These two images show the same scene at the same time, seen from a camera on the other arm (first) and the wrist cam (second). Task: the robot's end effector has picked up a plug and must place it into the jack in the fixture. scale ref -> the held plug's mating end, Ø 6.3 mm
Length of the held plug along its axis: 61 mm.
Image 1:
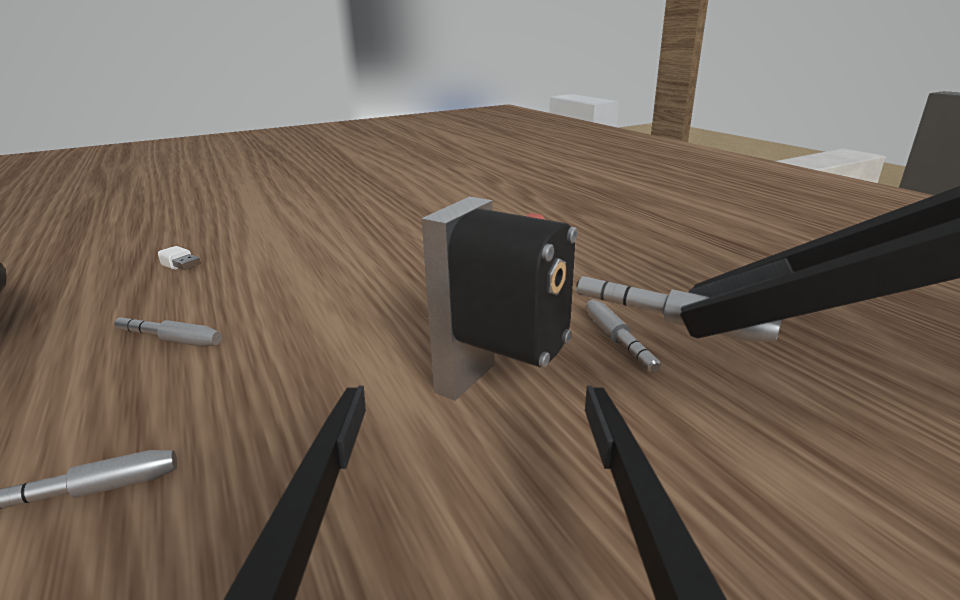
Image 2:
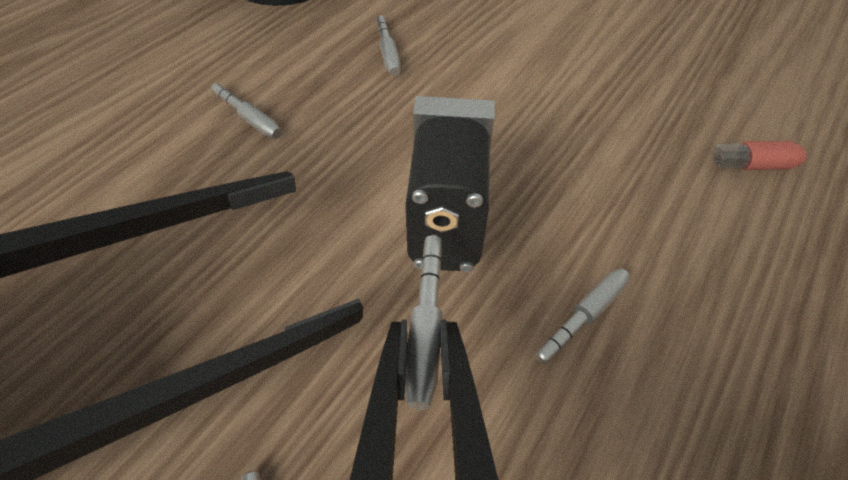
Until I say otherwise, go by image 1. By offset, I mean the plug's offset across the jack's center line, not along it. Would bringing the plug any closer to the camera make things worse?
Yes
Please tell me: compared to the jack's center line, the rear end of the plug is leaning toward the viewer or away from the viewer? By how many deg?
0°
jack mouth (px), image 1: (558, 277)
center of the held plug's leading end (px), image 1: (578, 284)
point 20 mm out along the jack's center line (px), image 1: (614, 289)
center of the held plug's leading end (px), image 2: (433, 238)
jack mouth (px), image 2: (441, 221)
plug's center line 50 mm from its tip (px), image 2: (421, 371)
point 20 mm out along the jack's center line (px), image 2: (437, 266)
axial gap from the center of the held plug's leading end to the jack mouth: 8.4 mm
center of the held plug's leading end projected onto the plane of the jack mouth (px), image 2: (435, 220)
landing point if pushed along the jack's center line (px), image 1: (555, 279)
